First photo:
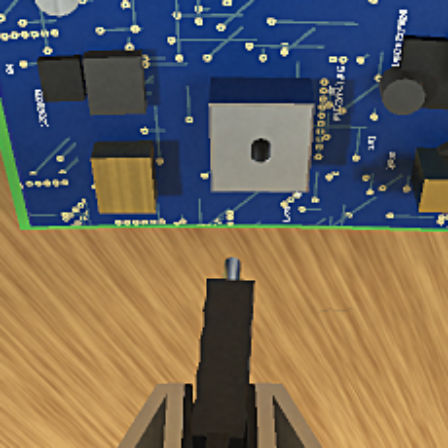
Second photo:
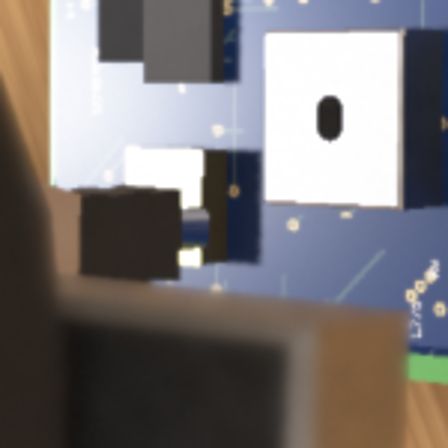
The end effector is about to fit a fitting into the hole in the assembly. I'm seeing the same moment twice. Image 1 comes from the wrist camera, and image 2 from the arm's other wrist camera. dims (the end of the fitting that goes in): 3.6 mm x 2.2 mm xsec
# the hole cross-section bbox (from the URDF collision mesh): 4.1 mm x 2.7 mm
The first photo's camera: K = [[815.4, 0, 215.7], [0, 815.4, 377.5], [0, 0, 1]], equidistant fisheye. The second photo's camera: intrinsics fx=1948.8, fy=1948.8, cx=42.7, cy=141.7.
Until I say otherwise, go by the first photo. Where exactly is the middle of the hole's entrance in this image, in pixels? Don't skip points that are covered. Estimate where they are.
(261, 150)

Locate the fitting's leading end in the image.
(232, 266)

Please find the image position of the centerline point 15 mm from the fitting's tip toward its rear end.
(225, 355)

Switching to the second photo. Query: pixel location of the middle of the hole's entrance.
(329, 118)

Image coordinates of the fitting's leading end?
(199, 227)

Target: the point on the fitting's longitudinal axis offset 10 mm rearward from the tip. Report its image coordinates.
(117, 235)

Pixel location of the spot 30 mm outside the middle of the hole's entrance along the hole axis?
(108, 123)

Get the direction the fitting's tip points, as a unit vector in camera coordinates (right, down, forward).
[0.68, -0.02, 0.73]

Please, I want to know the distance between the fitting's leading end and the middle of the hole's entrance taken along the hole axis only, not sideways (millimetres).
13.6

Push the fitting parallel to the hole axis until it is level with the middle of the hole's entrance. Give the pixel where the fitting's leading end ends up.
(292, 219)

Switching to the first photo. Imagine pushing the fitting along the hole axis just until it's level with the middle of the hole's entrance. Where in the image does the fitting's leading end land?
(233, 199)

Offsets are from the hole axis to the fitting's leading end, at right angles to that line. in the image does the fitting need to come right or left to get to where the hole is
right

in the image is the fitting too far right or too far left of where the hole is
too far left

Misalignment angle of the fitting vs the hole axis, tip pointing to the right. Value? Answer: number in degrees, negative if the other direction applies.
3

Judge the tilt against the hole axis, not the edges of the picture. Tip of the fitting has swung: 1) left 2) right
2

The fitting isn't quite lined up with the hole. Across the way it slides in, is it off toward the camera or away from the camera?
away

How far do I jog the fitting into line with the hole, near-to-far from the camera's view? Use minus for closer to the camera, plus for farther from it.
-8.7 mm

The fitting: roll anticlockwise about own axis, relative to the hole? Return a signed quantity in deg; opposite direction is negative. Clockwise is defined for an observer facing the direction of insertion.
-1

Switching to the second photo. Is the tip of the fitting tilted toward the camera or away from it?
toward

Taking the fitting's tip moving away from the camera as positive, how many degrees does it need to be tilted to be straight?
3°

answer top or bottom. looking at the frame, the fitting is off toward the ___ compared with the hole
bottom

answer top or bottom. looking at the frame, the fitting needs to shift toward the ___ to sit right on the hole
top
